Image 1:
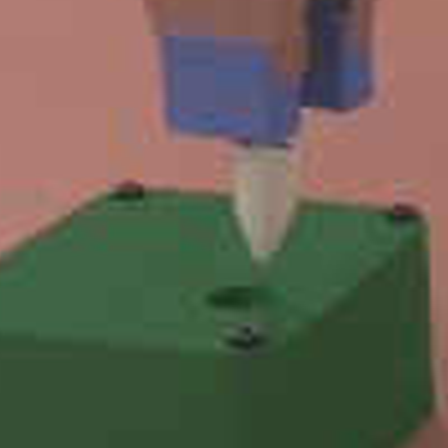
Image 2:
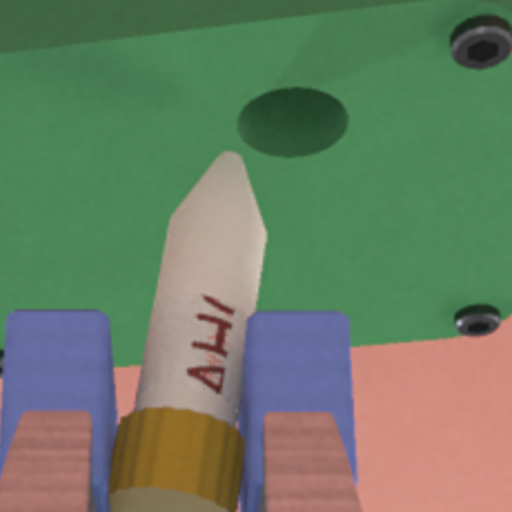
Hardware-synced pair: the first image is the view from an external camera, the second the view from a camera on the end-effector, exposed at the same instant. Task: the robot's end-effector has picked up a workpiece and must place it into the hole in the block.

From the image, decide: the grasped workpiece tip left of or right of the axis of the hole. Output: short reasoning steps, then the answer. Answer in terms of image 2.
Tip at (230, 158), hole at (292, 123)
Gap along the axis ≈ 4.3 mm
Pushed straight in, it lands at (229, 123)
Its miss has a component of 63.0 px left
Scale that way ≈ 10.17 px/mm
Offset = 63.0 / 10.17 = 6.2 mm
Answer: Left
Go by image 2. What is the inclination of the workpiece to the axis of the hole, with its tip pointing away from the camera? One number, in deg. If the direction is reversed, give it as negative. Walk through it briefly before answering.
If it were straight, the workpiece would be seen about 54° from end-on
It's seen about 54° from end-on
Its back end leans 54 - 54 = 0°
Answer: 0
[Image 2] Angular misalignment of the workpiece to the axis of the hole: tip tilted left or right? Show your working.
Tip at (230, 158)
30 mm back along its center line: (182, 435)
If it were straight, that would be at (234, 439)
The difference has a component of 51.9 px left
At about 11.35 px/mm, that's 51.9 / 11.35 = 4.6 mm
Its back end leans asin(4.6 / 30) = 9° that way, so its tip points right
Answer: Right
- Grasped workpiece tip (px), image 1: (262, 259)
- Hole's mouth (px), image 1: (241, 297)
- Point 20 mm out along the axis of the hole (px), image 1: (233, 174)
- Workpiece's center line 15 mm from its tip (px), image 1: (266, 165)
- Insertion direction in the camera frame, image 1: [0.01, 0.96, 0.29]
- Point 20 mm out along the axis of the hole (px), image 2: (299, 299)
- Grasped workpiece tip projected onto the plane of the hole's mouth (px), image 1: (264, 285)
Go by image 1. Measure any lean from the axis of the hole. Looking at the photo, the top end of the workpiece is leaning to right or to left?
right
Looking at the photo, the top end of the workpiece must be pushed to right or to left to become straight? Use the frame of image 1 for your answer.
left
